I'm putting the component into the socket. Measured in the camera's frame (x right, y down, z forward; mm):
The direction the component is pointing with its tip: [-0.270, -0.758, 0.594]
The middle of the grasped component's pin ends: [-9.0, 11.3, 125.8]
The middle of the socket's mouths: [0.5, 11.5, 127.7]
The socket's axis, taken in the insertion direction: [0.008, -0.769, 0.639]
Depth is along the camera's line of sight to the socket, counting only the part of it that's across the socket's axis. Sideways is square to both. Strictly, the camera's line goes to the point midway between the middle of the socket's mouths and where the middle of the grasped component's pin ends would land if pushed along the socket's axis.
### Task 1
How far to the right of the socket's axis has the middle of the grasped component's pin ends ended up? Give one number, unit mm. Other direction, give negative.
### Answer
-9.6
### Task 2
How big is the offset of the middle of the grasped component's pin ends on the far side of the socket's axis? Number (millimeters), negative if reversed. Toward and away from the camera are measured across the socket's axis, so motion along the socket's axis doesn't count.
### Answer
-1.1
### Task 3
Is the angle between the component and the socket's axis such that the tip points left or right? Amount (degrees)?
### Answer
16° left
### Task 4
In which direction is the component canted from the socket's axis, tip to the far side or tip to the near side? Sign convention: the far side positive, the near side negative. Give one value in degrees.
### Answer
-1
